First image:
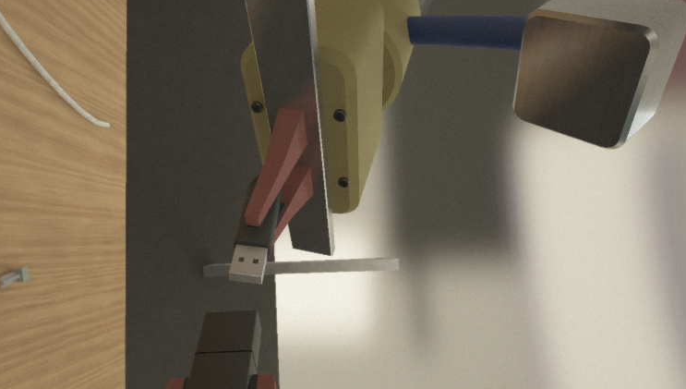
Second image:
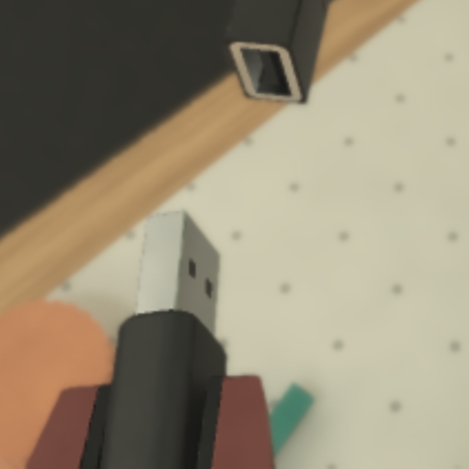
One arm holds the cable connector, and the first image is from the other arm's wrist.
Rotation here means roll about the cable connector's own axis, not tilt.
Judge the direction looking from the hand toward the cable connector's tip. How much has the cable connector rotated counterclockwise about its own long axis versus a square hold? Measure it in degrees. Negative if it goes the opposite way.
10.3

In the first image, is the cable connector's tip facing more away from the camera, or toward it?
Toward

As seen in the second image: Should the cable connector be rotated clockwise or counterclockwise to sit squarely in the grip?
Clockwise
